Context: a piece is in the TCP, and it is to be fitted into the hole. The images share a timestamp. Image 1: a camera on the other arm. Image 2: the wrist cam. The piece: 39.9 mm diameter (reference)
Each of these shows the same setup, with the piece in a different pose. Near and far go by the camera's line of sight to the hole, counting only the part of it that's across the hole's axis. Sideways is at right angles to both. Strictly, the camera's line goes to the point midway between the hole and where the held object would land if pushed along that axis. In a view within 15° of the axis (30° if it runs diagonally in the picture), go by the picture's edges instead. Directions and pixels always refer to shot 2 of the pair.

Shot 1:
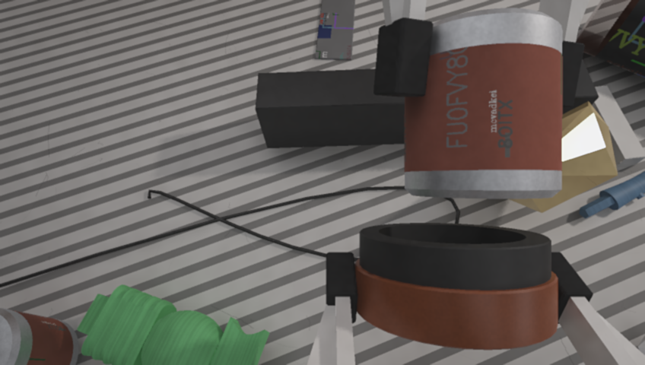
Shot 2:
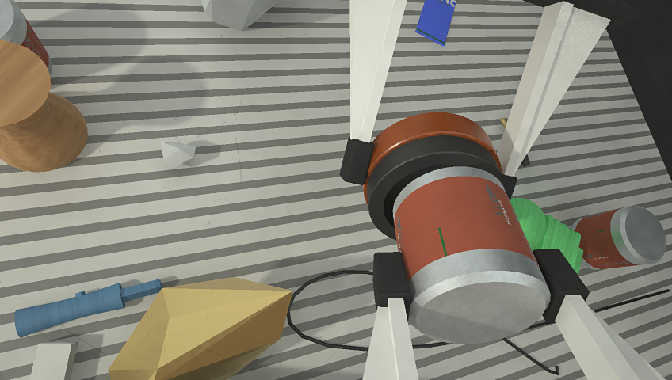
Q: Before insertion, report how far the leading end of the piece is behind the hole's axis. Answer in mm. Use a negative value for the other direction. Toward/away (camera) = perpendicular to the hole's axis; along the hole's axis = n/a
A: -12.3
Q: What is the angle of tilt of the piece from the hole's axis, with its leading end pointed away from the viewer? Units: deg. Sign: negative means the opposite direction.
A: 0
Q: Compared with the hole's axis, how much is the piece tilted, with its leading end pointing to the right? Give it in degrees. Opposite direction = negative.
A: 0

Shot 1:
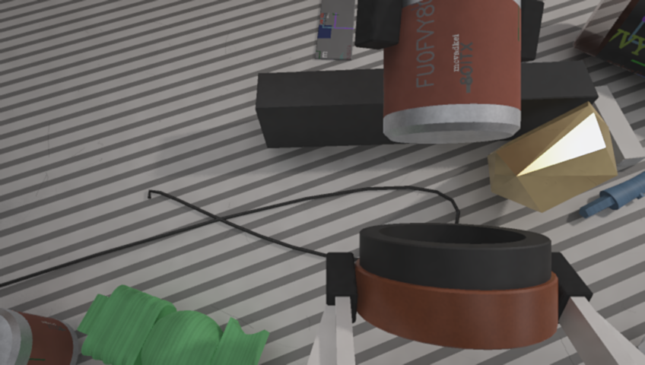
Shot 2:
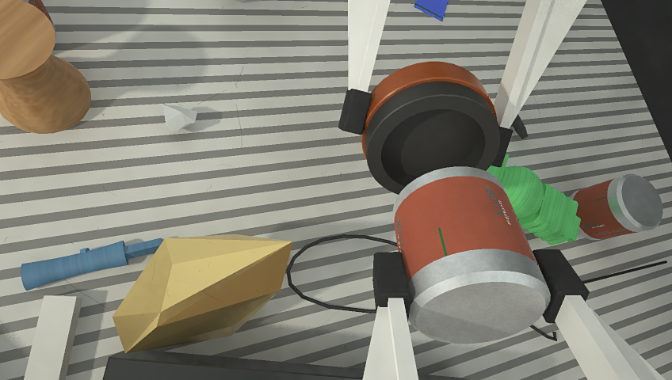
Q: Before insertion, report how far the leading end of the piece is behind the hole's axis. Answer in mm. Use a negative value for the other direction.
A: 0.0
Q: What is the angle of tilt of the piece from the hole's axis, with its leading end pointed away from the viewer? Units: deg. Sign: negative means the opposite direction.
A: 0
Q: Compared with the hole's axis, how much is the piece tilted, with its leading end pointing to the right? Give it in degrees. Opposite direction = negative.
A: 0

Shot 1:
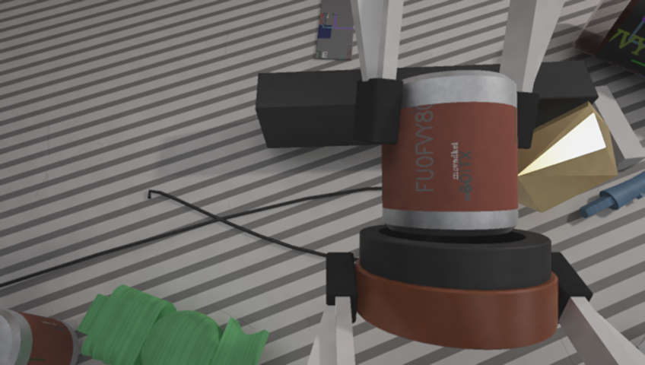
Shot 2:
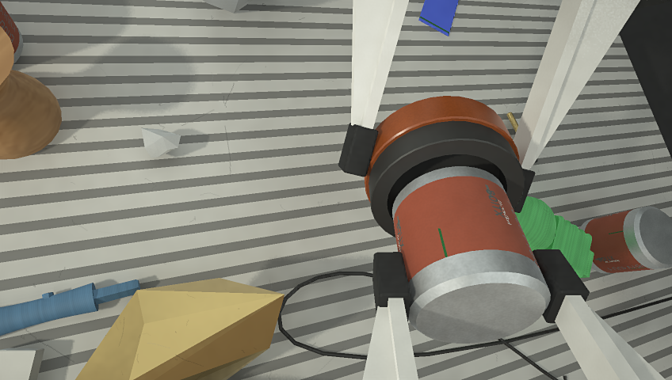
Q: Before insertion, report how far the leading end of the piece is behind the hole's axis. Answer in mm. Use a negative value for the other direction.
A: 0.6
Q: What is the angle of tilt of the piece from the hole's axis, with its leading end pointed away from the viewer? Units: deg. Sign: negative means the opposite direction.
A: -1
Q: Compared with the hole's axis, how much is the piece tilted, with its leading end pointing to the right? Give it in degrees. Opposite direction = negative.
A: 0

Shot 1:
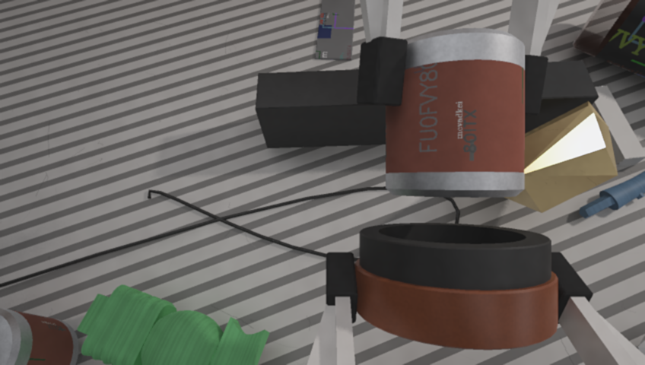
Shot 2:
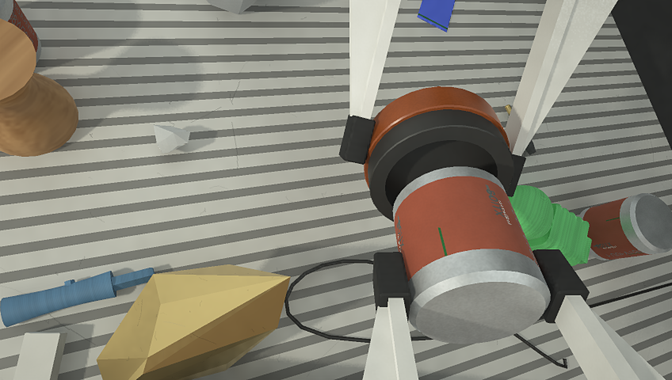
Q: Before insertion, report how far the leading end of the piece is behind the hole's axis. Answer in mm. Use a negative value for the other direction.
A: -1.3
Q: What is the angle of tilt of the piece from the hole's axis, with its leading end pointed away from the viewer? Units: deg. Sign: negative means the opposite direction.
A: 0
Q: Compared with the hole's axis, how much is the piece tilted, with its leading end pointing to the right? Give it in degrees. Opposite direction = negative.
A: 0

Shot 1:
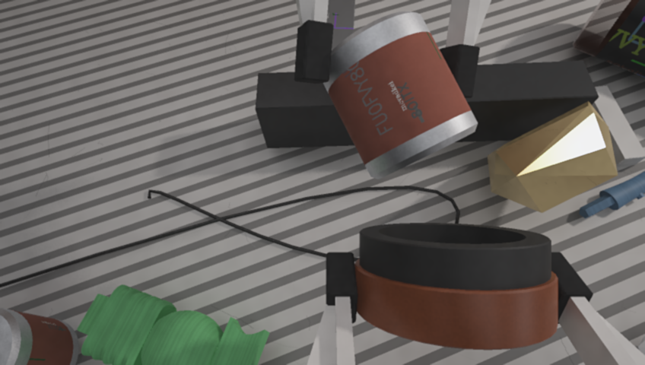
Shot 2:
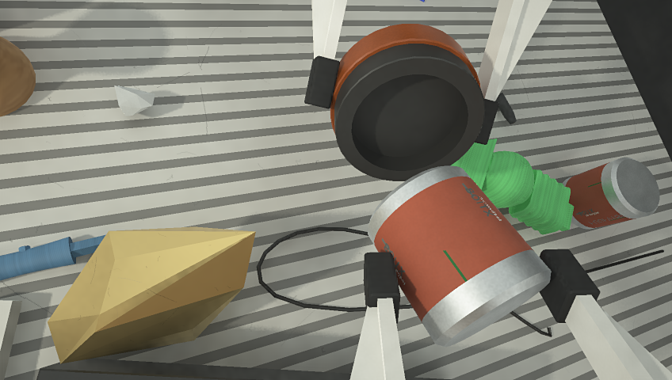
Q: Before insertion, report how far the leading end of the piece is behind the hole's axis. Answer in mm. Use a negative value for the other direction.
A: 13.5
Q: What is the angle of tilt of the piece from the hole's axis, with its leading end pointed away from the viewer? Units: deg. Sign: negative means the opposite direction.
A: -18
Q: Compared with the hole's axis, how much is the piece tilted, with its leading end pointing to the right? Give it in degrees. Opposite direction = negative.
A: -20

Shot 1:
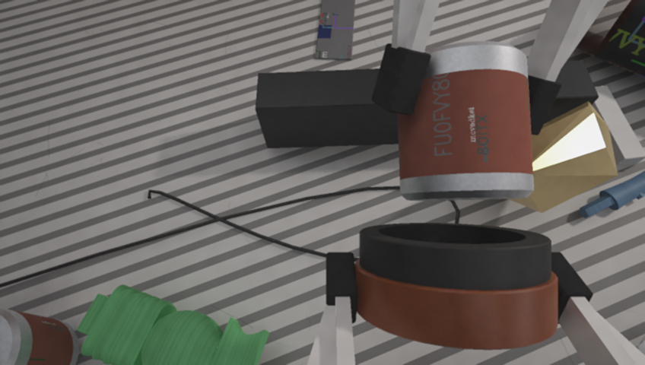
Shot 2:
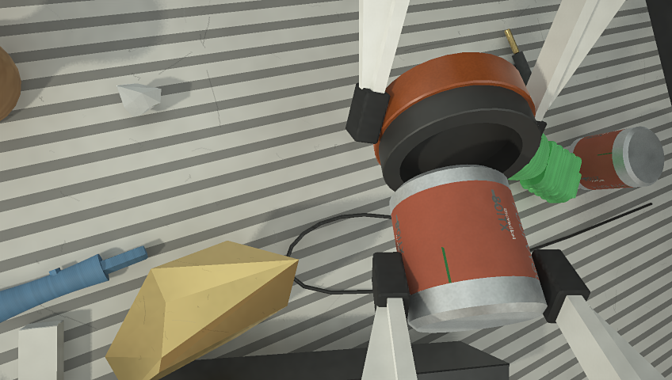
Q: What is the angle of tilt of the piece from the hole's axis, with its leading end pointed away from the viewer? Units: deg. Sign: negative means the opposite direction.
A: -4
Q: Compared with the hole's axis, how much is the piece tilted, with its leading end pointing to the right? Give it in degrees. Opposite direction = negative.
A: 2
